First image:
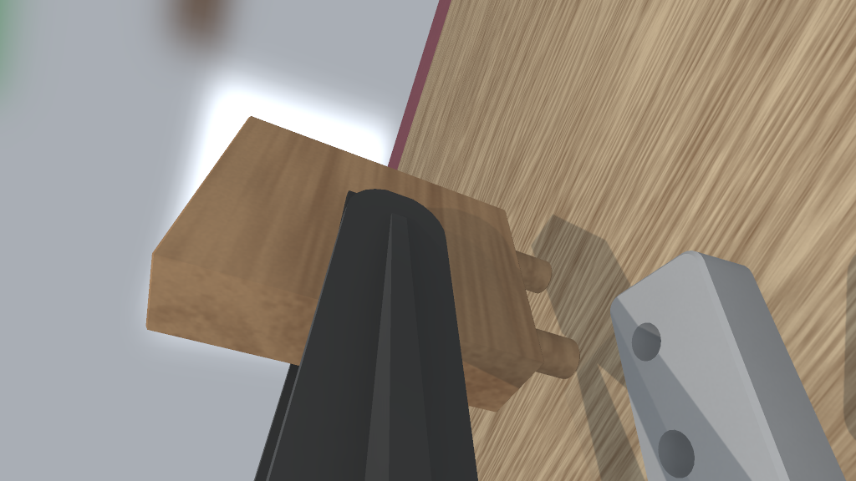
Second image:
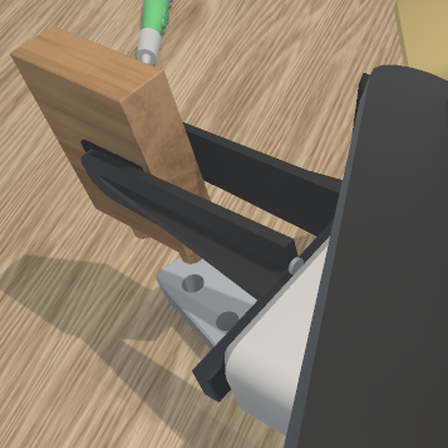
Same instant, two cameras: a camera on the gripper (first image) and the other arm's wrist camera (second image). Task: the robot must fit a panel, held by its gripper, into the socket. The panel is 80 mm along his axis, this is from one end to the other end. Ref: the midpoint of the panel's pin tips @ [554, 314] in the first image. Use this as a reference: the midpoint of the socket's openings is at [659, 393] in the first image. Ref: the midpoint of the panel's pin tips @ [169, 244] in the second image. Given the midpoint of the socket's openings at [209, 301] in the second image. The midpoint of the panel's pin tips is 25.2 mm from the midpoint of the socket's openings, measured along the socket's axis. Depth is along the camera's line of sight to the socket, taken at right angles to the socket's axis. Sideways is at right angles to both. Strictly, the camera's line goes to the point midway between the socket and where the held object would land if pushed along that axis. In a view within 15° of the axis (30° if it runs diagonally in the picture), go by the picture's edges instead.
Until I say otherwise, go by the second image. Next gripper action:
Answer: Tilt the panel's rear end 4° closer to the camera, pivoting on its tip. Roll it 15° clockwise, as seen from its rear end. Shift the panel 4.6 mm right and 14.8 mm closer to the camera. Then slide it straight in.
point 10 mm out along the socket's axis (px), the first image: [624, 387]
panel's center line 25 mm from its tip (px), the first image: [460, 285]
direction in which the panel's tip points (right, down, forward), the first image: [0.92, 0.31, 0.26]
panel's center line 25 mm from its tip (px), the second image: [147, 196]
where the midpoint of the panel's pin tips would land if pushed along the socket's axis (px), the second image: [187, 281]
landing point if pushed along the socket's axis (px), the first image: [640, 333]

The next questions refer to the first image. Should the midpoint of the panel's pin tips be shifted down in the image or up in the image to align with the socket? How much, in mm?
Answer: 13.2 mm down

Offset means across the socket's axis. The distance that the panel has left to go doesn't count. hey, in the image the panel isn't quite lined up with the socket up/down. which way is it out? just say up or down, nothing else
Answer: up
